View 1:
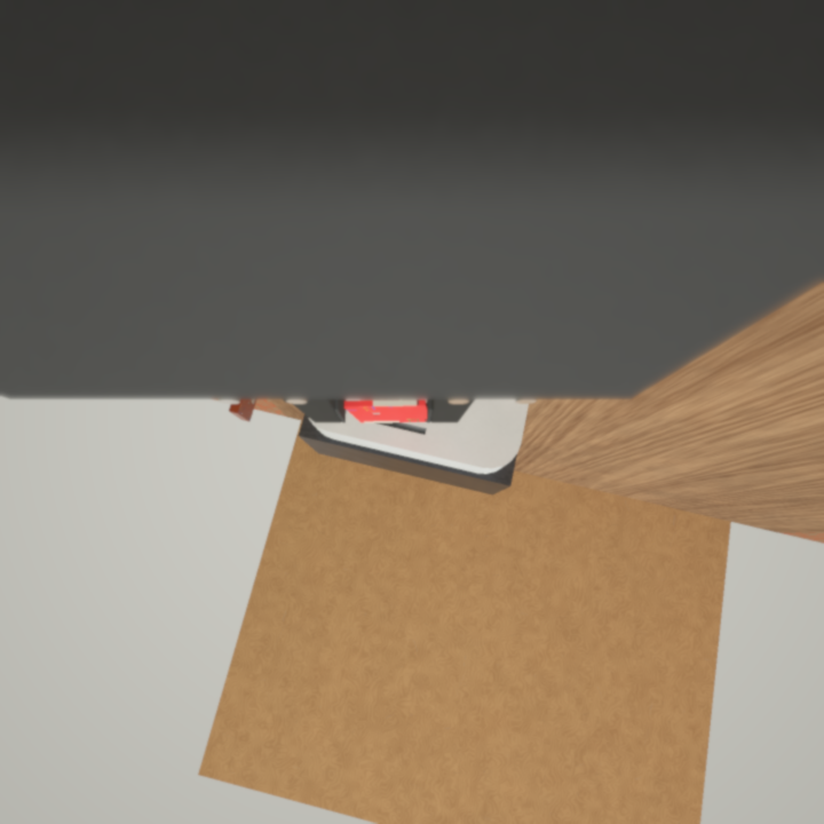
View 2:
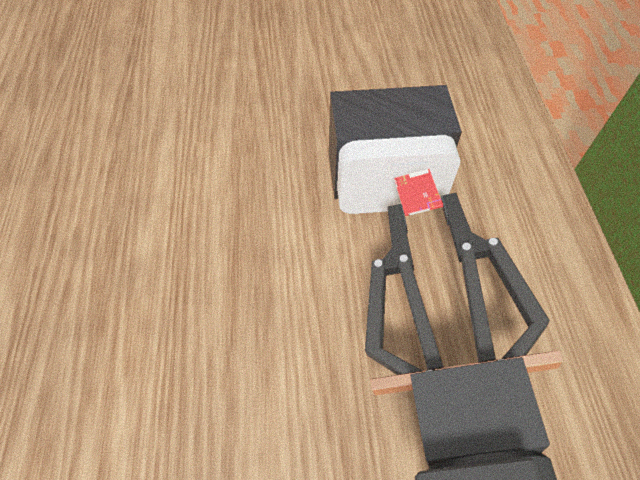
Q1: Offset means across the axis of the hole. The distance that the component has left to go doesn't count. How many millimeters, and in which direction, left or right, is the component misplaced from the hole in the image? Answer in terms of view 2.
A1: 0.9 mm, left
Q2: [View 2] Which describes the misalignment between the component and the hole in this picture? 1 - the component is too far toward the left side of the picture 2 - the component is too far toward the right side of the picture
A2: 1
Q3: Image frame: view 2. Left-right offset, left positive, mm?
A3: 0.9 mm
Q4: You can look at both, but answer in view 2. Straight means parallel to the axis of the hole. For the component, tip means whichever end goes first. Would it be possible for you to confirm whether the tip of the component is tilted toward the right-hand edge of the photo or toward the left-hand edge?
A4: It is tilted toward the left-hand edge.
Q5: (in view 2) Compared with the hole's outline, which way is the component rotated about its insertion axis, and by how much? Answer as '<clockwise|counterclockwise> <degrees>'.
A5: counterclockwise 13.4
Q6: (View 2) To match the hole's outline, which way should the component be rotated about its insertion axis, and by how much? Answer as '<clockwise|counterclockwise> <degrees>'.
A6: clockwise 13.4
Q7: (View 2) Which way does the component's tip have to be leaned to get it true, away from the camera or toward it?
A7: Toward
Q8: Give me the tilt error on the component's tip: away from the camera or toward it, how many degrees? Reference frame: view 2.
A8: Away from the camera, 3.3°
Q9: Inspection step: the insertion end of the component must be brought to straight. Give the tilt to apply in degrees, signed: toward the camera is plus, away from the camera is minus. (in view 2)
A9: 3.3°
